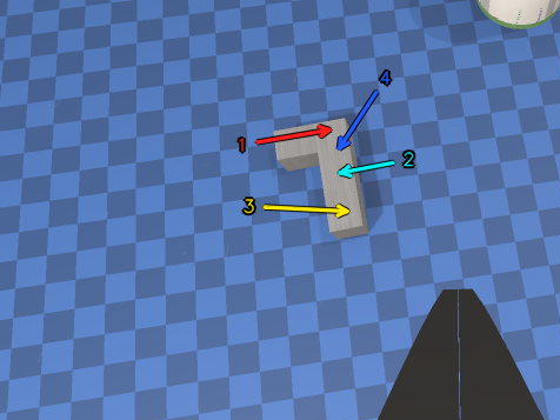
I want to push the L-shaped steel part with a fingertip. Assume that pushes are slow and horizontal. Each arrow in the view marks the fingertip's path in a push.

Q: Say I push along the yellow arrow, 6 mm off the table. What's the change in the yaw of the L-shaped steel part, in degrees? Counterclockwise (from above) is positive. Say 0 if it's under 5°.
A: 18
